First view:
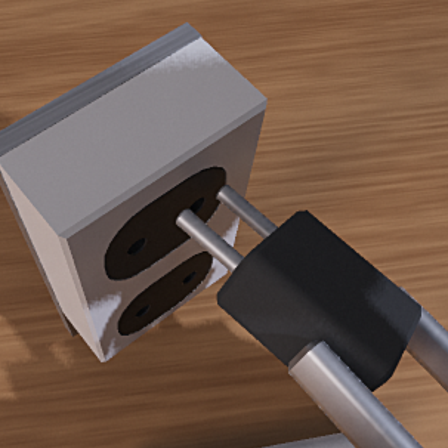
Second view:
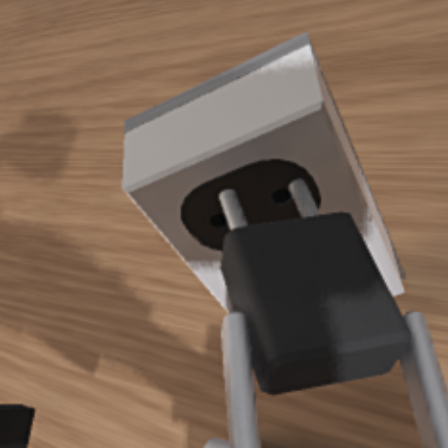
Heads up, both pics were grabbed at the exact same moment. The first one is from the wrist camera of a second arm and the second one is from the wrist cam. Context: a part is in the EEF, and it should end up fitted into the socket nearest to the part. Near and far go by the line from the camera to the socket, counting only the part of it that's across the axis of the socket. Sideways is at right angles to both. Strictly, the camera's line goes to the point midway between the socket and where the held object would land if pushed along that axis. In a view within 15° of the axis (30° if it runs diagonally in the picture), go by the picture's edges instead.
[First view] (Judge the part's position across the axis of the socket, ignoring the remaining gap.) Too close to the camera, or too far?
Too close.

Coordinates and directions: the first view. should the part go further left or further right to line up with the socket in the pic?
further left

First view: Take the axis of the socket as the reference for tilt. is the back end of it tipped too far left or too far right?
right

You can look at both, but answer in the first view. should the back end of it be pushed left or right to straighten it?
left

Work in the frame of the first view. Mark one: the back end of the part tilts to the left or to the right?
right

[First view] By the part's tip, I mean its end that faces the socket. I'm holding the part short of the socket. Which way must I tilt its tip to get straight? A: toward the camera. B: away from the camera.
B
